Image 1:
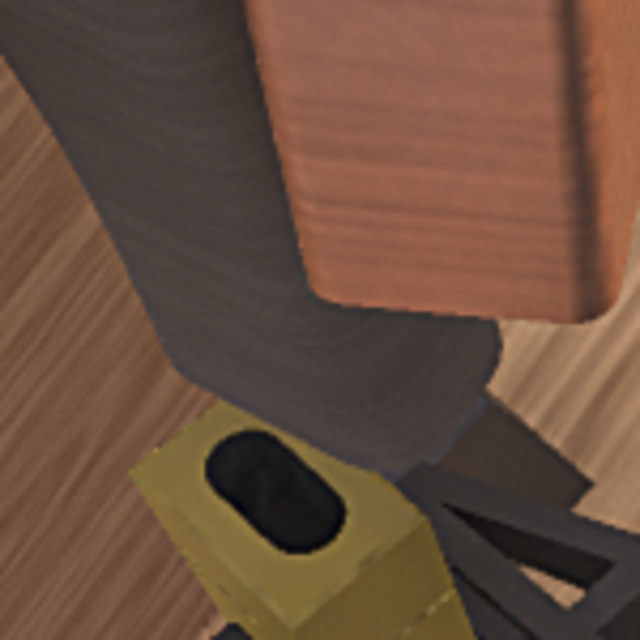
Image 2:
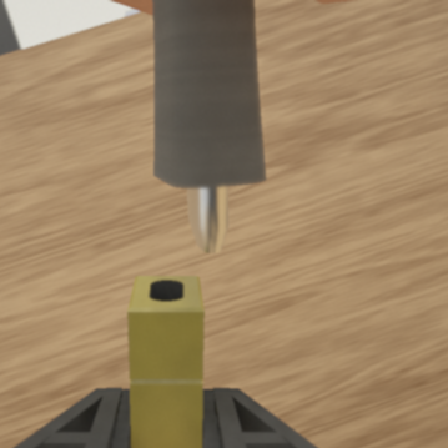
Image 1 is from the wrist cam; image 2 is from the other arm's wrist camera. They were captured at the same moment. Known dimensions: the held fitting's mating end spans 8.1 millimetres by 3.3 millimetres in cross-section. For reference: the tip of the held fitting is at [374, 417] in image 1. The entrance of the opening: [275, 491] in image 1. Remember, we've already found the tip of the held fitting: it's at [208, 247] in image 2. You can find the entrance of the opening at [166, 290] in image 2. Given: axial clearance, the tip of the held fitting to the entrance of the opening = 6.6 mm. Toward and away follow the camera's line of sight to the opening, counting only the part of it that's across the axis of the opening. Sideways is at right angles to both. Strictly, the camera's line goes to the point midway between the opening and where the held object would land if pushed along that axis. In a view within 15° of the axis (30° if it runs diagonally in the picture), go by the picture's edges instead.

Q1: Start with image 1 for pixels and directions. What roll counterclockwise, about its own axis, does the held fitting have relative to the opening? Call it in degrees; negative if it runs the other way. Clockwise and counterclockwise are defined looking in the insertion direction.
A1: 13.6
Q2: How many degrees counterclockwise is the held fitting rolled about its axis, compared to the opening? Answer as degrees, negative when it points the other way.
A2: 13.6
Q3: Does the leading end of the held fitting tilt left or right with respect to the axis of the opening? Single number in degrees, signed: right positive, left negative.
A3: 2.6
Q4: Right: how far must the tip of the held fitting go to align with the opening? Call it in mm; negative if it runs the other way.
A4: -6
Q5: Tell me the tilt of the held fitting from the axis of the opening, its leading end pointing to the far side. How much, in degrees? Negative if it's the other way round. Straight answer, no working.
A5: 1.6
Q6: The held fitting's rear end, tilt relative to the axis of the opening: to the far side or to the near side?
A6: Near side
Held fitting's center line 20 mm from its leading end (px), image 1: [264, 207]
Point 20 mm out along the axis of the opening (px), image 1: [167, 289]
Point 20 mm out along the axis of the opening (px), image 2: [165, 128]
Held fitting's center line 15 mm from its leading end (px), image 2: [204, 114]
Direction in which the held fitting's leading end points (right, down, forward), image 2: [0.05, 0.94, 0.34]
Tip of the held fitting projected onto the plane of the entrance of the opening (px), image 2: [207, 300]
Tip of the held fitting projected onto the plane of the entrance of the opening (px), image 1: [399, 477]
